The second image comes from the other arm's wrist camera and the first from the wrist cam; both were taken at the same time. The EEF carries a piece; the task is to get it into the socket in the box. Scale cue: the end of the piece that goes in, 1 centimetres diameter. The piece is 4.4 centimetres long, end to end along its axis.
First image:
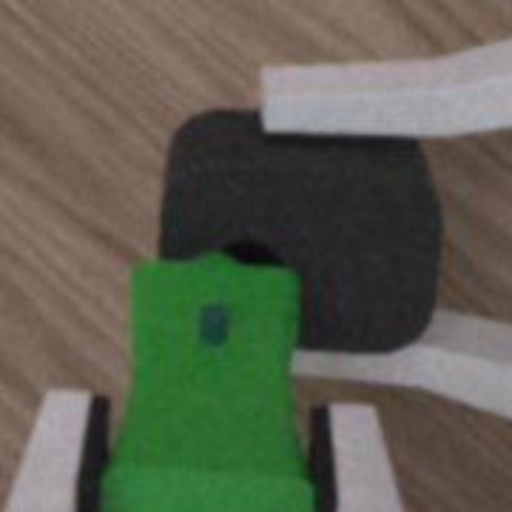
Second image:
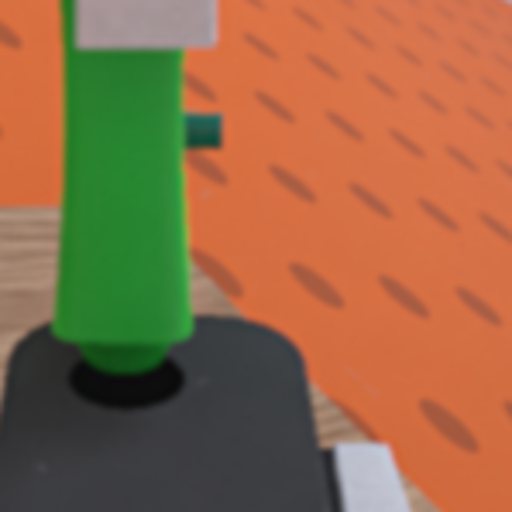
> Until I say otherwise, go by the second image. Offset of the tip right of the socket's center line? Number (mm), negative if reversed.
-0.2
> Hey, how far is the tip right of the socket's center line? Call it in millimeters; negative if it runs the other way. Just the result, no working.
-0.2
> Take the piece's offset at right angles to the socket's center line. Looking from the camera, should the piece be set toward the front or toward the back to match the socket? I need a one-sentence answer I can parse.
It should be set toward the front.
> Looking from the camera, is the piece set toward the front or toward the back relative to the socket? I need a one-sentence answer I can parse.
It is set toward the back.
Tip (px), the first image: (214, 276)
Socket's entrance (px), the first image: (246, 275)
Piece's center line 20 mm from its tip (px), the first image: (211, 371)
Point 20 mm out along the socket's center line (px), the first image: (247, 370)
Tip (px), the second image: (124, 351)
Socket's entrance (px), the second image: (126, 377)
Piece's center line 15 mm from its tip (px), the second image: (124, 193)
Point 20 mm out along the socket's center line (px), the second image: (127, 160)
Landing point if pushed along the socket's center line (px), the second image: (124, 352)
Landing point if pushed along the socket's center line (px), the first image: (214, 276)
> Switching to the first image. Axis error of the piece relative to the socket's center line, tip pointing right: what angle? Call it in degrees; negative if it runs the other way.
0
